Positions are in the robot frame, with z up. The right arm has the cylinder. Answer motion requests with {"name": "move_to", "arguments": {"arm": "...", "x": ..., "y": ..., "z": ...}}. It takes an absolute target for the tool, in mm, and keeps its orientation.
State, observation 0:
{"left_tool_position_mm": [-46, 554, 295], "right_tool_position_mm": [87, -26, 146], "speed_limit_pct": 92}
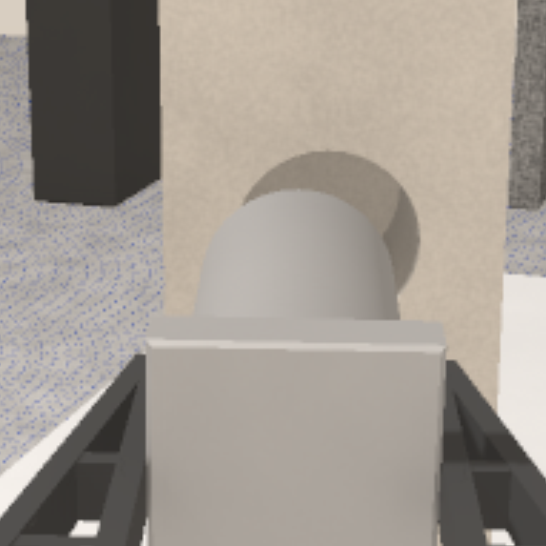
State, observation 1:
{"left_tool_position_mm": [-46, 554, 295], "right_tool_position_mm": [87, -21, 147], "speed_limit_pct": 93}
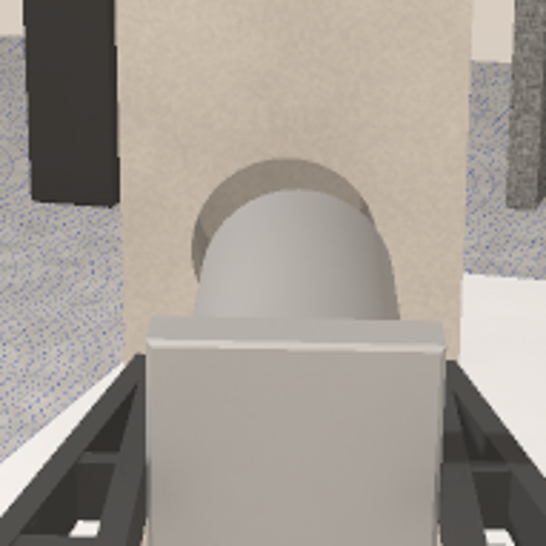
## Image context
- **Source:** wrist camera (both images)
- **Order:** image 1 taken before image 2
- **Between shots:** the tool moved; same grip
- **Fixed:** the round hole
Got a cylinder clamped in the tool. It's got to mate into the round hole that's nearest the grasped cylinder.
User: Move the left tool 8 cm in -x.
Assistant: {"name": "move_to", "arguments": {"arm": "left", "x": -126, "y": 554, "z": 295}}
